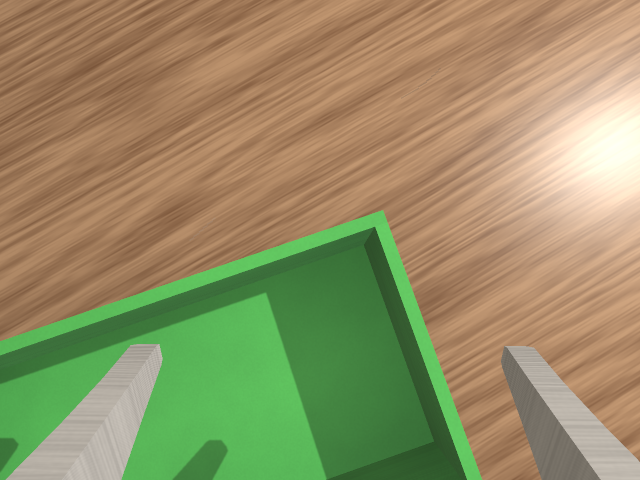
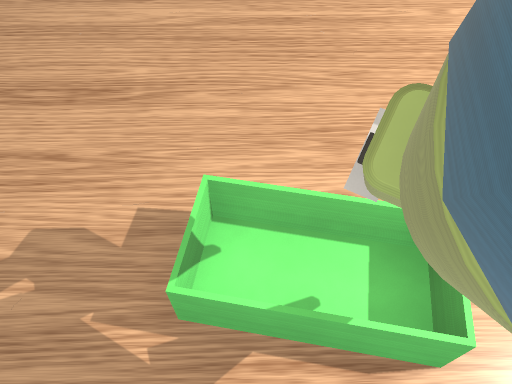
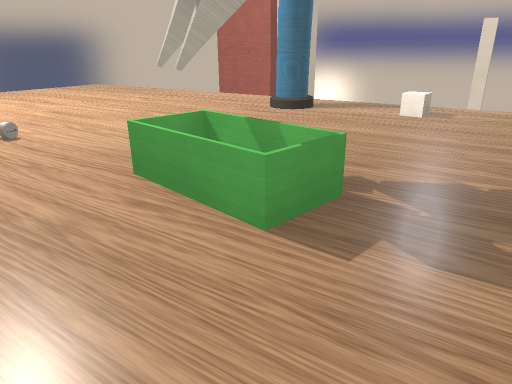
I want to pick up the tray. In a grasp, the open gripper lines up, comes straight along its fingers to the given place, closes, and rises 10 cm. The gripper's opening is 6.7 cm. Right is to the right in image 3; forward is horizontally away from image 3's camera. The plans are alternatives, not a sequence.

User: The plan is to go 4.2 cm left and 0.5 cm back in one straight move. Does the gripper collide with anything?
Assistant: No.

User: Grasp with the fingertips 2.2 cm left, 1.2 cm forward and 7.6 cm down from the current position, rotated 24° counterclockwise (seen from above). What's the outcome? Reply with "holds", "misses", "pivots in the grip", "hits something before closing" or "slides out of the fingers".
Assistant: holds

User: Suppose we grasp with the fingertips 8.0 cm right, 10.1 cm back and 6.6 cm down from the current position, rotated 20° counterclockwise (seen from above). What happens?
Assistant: It's held firmly, and lifts cleanly.
